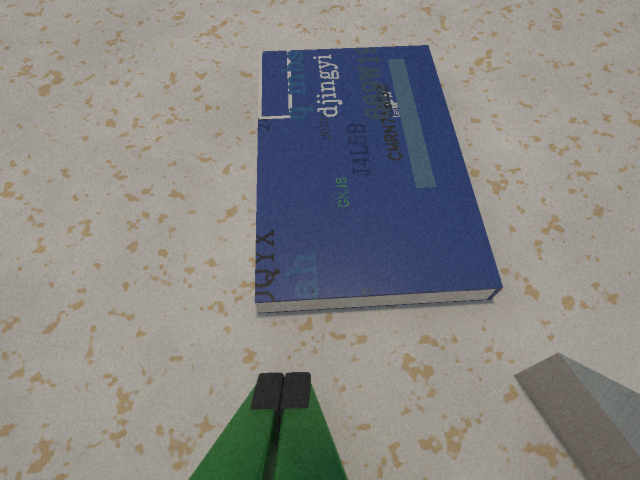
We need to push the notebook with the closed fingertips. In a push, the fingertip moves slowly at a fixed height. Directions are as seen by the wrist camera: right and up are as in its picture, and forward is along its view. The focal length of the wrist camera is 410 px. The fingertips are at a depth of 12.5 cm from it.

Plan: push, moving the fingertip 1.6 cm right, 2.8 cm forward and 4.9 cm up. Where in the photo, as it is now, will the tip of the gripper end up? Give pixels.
(335, 232)

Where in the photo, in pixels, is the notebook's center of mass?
(357, 156)

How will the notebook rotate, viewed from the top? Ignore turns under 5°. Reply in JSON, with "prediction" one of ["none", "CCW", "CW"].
{"prediction": "none"}

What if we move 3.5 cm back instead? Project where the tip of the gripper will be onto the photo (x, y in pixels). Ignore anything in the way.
(271, 449)

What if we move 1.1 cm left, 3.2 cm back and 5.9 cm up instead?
(225, 181)

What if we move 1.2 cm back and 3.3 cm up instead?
(281, 285)
